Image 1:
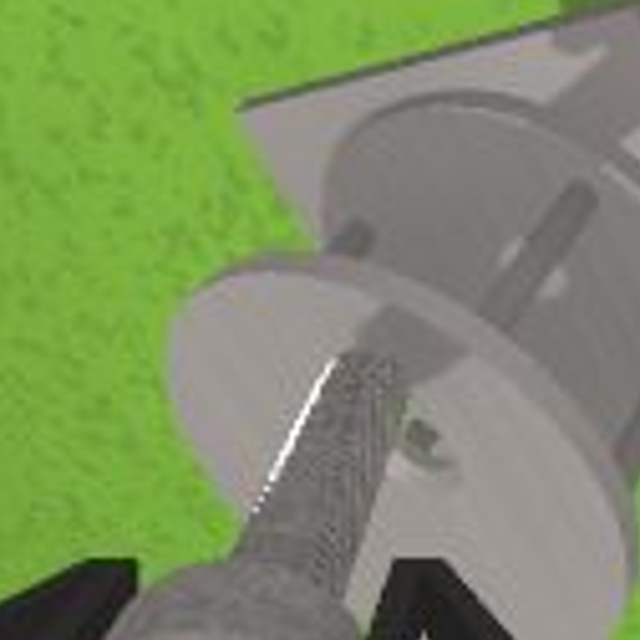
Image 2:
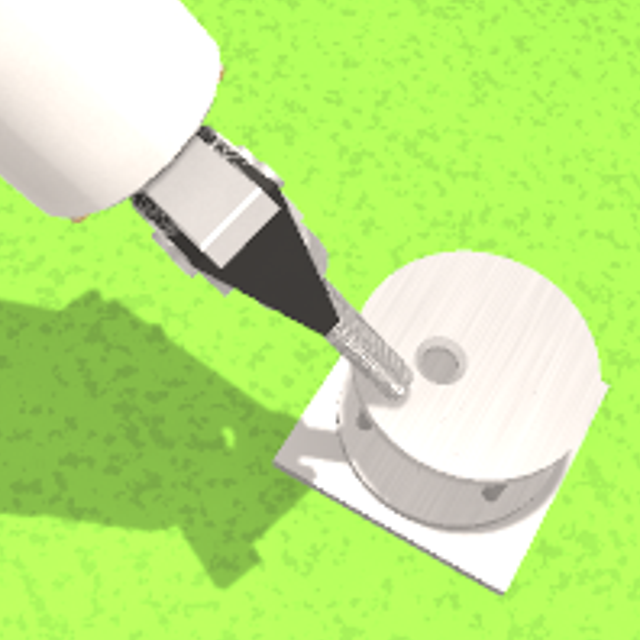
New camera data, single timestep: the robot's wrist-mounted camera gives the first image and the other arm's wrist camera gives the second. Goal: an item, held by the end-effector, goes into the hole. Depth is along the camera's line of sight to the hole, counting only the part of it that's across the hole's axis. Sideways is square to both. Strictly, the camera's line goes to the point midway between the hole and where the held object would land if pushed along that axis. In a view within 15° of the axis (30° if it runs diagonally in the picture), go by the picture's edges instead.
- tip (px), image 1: (366, 387)
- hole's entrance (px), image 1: (409, 452)
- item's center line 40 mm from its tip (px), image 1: (282, 584)
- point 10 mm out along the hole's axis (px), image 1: (365, 515)
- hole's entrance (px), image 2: (441, 360)
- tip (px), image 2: (397, 382)
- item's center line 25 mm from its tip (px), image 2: (350, 334)
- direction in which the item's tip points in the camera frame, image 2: [0.52, 0.47, 0.71]
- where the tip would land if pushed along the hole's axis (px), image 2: (394, 391)
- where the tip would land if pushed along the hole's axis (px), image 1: (390, 356)
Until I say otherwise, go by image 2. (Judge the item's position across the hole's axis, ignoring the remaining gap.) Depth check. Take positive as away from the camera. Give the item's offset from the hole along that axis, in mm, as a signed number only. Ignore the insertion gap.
-13
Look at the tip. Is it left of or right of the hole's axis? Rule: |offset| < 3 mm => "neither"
left
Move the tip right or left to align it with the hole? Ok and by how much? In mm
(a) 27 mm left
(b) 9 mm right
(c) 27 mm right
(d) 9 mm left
b
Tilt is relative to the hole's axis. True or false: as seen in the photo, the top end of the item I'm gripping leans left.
True
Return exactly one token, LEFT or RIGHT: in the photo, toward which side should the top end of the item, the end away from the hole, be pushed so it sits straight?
RIGHT
